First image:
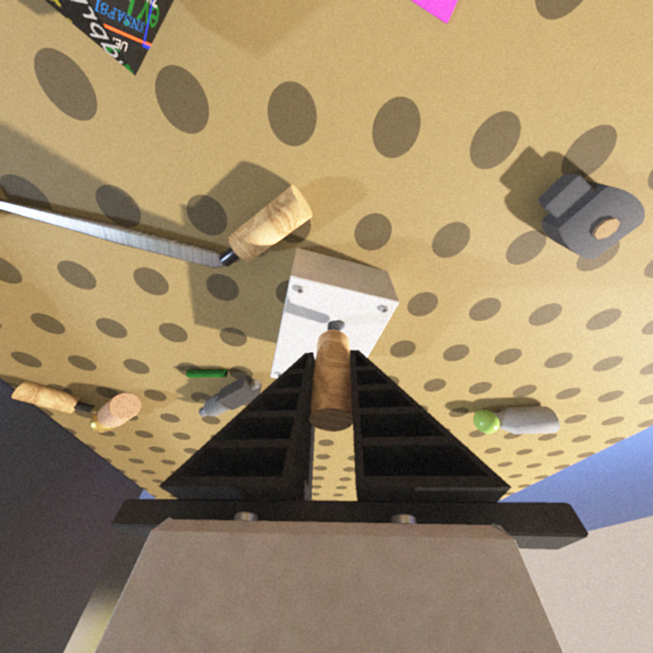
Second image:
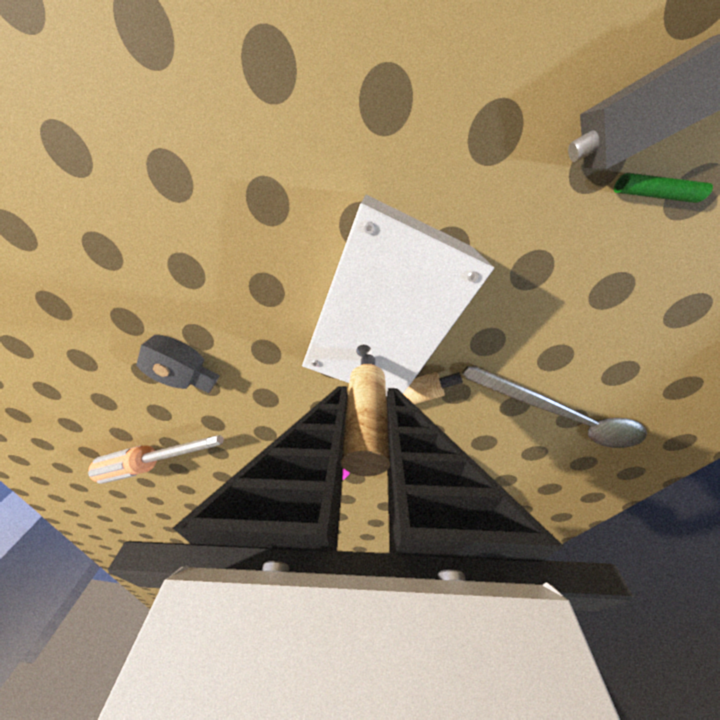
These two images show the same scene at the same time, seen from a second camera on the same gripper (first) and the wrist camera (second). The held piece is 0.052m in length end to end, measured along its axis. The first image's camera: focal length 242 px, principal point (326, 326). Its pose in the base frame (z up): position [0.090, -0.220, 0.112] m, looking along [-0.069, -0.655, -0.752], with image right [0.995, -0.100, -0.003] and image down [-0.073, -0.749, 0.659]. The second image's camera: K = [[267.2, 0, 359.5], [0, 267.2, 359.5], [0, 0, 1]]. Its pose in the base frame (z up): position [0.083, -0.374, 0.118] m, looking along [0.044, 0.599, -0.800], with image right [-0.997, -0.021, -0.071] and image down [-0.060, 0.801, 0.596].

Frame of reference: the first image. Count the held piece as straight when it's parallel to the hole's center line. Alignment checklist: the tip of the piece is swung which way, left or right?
right
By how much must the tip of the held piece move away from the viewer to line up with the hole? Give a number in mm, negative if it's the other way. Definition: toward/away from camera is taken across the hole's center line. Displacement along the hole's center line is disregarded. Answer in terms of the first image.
+2.5
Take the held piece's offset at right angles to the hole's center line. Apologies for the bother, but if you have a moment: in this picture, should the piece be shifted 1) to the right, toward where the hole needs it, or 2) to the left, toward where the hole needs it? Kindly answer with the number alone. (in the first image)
1
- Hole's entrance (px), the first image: (338, 325)
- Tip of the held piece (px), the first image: (333, 325)
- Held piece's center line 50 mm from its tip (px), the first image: (331, 415)
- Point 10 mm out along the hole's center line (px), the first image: (339, 338)
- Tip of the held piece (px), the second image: (368, 359)
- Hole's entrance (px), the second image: (364, 350)
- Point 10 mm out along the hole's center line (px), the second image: (362, 364)
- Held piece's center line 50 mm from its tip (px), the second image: (365, 459)
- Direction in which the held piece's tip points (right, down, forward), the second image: [0.04, -0.63, 0.78]
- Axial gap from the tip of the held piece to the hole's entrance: 2.8 mm
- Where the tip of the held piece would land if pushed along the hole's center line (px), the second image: (368, 355)
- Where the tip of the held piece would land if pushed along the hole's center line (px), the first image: (333, 321)
